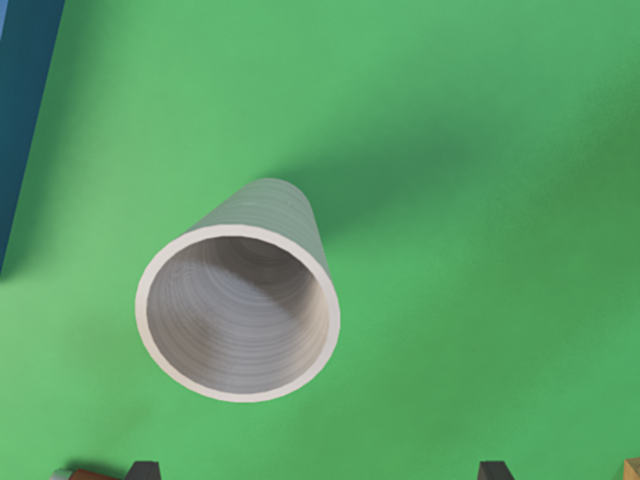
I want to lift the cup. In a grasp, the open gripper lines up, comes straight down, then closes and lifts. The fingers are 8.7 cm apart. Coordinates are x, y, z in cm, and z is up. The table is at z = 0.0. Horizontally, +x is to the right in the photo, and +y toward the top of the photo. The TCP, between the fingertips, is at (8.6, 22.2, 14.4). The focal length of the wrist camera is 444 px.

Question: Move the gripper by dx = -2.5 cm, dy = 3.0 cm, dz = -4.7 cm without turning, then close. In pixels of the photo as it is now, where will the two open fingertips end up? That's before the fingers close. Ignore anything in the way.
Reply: (123, 296) and (370, 296)

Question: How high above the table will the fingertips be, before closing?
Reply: 9.6 cm

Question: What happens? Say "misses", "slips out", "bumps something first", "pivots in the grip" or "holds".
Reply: holds
